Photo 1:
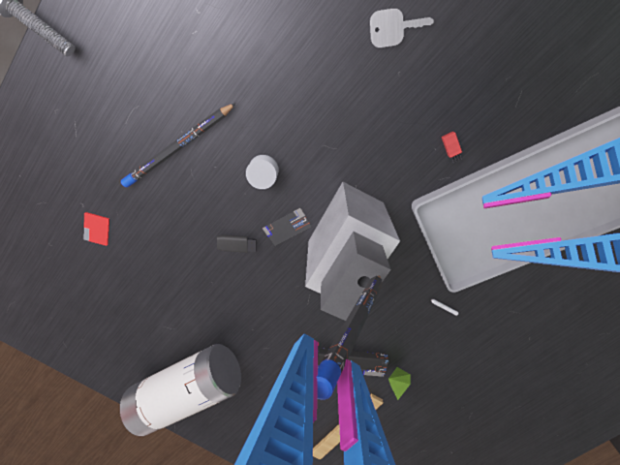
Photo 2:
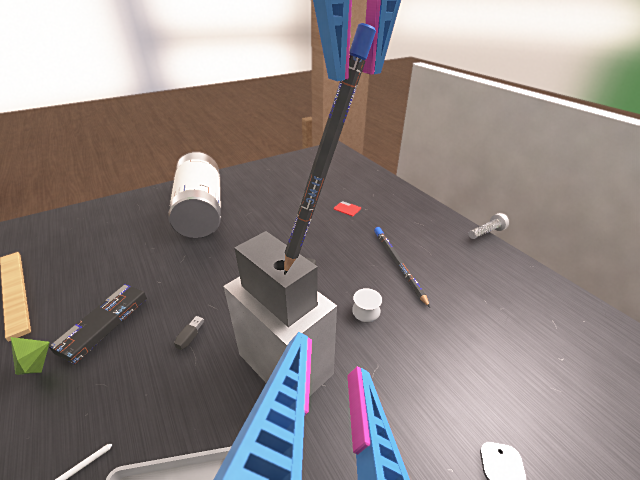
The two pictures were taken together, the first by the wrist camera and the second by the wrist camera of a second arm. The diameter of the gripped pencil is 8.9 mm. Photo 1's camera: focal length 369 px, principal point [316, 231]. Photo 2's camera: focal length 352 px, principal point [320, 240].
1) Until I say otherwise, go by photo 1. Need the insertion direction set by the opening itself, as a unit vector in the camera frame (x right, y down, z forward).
[0.01, -0.42, 0.91]

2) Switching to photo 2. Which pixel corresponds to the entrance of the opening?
[281, 265]

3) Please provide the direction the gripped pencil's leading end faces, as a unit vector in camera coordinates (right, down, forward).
[-0.31, 0.86, 0.40]

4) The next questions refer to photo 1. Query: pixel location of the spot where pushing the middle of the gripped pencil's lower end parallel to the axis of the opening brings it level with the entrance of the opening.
[379, 273]

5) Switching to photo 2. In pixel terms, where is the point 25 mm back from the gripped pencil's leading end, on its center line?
[296, 239]

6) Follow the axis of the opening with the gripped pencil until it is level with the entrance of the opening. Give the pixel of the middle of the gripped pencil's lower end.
[285, 277]

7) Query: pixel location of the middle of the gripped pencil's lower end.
[284, 274]

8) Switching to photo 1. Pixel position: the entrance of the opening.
[364, 281]

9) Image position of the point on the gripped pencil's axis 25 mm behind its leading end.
[373, 287]

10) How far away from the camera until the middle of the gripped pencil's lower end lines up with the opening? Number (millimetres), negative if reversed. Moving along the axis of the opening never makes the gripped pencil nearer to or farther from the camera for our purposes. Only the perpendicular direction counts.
4.3

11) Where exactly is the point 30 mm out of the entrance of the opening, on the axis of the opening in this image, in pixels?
[369, 307]

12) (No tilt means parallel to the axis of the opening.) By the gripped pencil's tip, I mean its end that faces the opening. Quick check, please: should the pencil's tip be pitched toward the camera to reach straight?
Yes

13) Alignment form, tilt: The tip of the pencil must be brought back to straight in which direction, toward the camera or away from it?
The tip must be brought back 17.9° toward the camera.

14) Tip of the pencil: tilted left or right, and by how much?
Right by 13.4°

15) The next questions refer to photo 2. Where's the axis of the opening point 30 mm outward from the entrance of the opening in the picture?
[277, 227]

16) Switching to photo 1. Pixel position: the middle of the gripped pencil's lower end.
[379, 275]

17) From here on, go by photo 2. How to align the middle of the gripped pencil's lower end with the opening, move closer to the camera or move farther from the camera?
Farther

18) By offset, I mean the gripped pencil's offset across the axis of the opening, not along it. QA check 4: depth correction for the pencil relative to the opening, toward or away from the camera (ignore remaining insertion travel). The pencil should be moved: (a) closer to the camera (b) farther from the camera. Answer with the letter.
b
